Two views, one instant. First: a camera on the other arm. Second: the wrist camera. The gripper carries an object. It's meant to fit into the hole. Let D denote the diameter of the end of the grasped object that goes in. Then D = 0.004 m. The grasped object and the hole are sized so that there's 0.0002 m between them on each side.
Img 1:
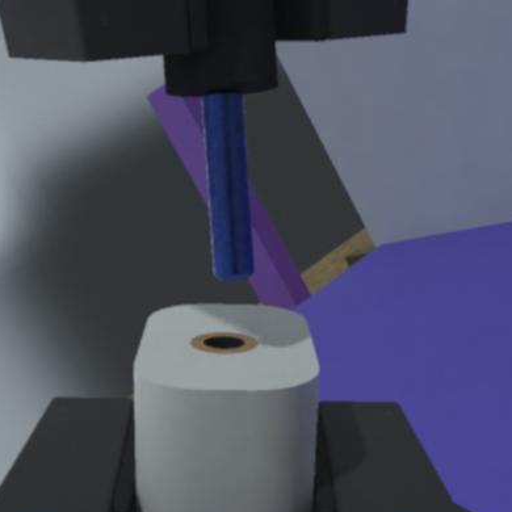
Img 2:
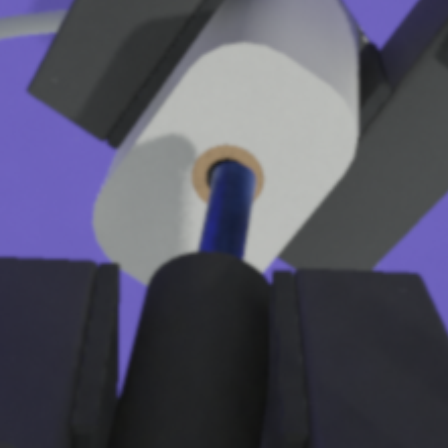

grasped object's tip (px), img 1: [234, 279]
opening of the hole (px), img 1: [224, 342]
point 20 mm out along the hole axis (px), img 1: [227, 147]
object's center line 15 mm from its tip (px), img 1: [224, 122]
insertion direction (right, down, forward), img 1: [-0.02, 0.95, 0.30]
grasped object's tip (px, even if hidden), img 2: [235, 176]
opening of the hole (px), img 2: [227, 178]
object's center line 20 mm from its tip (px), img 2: [208, 319]
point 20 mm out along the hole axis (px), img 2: [206, 275]
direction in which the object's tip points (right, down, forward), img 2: [0.14, -0.56, 0.82]
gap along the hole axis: 7.8 mm
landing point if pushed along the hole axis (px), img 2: [242, 143]
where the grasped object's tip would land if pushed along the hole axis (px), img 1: [233, 354]
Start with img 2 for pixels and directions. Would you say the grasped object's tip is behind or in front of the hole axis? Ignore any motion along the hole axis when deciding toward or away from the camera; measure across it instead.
in front
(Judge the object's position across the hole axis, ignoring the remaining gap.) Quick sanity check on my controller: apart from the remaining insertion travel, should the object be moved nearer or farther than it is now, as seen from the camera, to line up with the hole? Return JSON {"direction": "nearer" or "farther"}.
{"direction": "farther"}
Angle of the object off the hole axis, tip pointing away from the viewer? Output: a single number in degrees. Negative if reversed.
-11
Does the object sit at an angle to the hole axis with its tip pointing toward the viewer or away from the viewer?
toward
